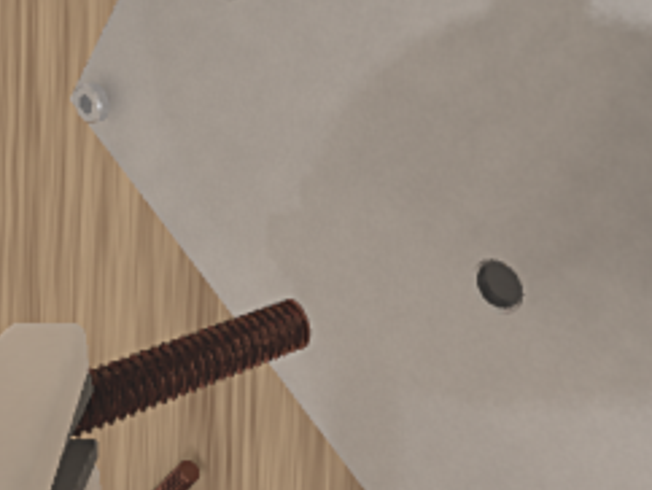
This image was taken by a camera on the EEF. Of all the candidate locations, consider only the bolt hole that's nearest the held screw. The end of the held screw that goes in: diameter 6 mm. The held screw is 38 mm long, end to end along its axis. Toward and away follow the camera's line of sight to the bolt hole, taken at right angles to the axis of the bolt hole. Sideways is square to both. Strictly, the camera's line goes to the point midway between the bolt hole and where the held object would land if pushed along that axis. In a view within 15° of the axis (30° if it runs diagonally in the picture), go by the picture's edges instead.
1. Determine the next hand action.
Swing the held screw's back end 11.6 degrees down in the image and 12.3 degrees closer to the camera, pivoting on its tip. Shift the held screw 10.1 mm down in the image and 8.4 mm closer to the camera. Then slide it straight in.
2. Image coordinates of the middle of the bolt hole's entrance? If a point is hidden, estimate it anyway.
(496,287)
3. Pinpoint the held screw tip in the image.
(297,322)
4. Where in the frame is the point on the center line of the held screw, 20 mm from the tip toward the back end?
(129,385)
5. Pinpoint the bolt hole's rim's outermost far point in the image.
(480,297)
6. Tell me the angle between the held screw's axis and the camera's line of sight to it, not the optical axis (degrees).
62.4 degrees
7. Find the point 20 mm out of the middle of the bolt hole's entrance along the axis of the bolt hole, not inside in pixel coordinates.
(407,359)
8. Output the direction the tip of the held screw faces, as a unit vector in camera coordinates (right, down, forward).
[0.80, -0.18, 0.57]
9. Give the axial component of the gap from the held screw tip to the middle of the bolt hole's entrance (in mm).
22.7 mm
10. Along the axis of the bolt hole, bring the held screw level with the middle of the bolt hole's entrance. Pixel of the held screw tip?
(408,251)
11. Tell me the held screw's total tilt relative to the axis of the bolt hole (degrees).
16.8 degrees
